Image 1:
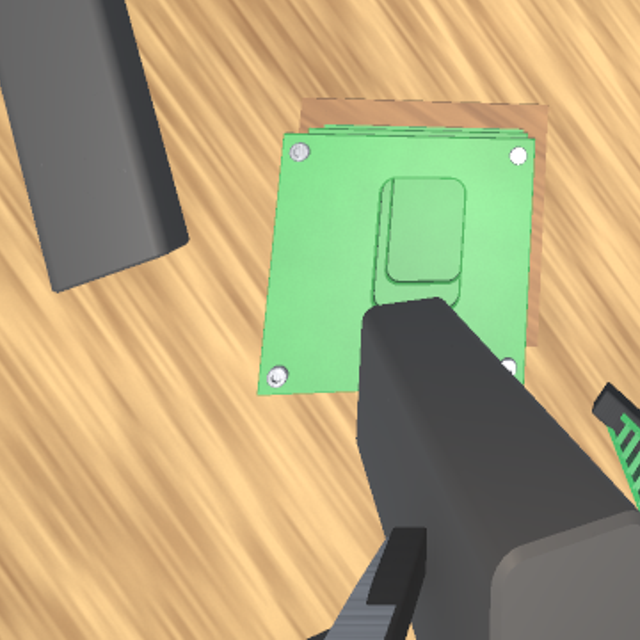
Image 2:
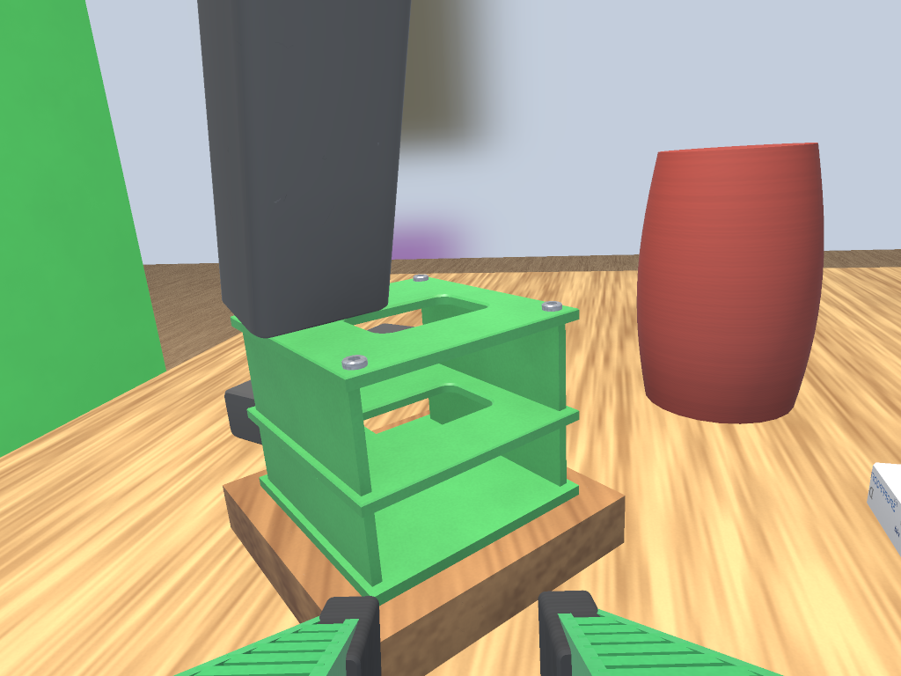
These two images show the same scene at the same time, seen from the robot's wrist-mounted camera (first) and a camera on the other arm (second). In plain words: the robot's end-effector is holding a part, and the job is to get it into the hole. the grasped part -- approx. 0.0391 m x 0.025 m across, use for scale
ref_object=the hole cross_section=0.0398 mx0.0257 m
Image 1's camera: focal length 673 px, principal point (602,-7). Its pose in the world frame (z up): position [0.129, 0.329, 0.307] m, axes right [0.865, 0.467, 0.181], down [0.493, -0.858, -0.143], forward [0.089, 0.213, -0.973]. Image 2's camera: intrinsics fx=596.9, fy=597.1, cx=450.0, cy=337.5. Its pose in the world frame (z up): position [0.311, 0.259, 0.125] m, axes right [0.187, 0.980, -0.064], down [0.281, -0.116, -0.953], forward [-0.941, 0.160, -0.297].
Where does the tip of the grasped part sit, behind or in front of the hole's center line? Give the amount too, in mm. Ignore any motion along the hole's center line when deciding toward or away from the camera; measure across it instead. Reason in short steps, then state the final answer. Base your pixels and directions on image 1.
Image 1: leading end at (402,369), hole at (419,244)
Image 2: leading end at (307,304), hole at (416,311)
Let g be the gap along the axis, d the offset away from image 1's camera, and s the offset to the right in image 1
s ≈ 6.3 mm
In image 1 it looks 33.6 mm out along the axis: 0.21 g + 0.97 d - 0.06 s = 33.6
In image 2 it looks 4.2 mm out along the axis: 0.97 g - 0.08 d - 0.24 s = 4.2
Solving: g = 8.6 mm, d = 33.2 mm
=> behind, 33.2 mm
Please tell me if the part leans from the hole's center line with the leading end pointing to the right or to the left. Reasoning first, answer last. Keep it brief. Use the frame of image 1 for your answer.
Leading end at (402,369)
50 mm back along its center line: (446,449)
If it were straight, that would be at (378,460)
The difference has a component of 63.0 px to the right
At about 4.46 px/mm, that's 63.0 / 4.46 = 14.1 mm
Its rear end leans asin(14.1 / 50) = 16° that way, so its leading end points to the left
=> left
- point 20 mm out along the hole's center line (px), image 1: (413,259)
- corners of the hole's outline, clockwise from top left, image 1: (382,178), (465,179), (457,310), (371,312)
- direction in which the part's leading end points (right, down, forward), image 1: [-0.46, 0.13, 0.88]
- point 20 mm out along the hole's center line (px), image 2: (411,245)
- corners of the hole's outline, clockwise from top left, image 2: (337,318), (443,293), (494,305), (381,334)
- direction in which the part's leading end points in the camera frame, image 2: [-0.12, 0.85, 0.51]
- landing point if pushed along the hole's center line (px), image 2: (311,335)
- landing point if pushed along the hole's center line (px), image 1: (405,358)
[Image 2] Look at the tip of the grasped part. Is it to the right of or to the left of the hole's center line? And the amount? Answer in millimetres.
left, 30.4 mm
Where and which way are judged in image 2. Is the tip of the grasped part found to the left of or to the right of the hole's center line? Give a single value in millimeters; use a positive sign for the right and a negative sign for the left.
-30.4
